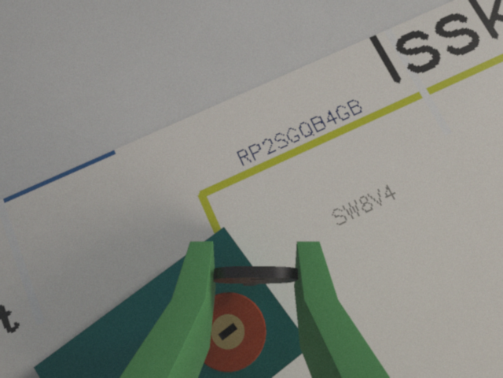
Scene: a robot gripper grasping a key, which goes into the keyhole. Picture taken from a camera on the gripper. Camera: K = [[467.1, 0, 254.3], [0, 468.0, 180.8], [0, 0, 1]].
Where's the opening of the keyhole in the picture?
(227, 331)
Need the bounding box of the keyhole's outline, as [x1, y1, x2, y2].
[217, 322, 237, 340]
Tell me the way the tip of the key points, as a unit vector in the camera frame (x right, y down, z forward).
[-0.09, 0.27, 0.96]
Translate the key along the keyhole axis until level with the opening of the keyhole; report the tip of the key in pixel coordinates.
(247, 283)
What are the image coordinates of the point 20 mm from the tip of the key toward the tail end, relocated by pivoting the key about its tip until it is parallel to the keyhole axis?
(244, 282)
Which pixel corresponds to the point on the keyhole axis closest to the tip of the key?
(226, 332)
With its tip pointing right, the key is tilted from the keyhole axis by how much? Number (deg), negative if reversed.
-7
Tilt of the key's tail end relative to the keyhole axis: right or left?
right
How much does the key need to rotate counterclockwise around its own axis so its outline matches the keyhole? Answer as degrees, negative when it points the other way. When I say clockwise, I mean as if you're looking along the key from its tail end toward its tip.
37
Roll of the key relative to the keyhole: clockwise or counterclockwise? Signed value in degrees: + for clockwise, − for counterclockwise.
37
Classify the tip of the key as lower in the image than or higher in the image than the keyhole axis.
higher
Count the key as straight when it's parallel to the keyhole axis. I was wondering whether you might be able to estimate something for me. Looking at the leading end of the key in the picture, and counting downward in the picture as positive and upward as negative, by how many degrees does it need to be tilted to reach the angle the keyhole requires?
-3°
